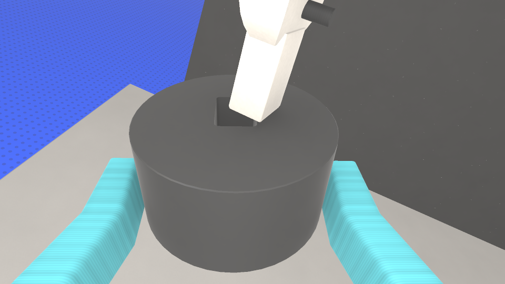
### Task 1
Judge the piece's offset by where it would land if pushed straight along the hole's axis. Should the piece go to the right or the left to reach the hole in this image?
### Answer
The left

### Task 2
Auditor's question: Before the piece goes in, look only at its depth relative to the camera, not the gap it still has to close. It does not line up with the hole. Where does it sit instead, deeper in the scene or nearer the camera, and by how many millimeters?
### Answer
Nearer the camera, 1.8 mm

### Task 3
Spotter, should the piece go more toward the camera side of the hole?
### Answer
No

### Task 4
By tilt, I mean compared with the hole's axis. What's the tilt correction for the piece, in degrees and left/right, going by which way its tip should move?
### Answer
12° right

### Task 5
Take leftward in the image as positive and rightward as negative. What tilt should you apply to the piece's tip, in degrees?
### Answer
-12°

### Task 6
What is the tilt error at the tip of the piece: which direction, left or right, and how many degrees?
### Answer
Left, 12°

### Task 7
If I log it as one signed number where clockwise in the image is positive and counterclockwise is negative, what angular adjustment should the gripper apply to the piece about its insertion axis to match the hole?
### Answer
-29°

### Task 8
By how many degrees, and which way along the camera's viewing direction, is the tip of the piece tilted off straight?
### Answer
5° toward the camera
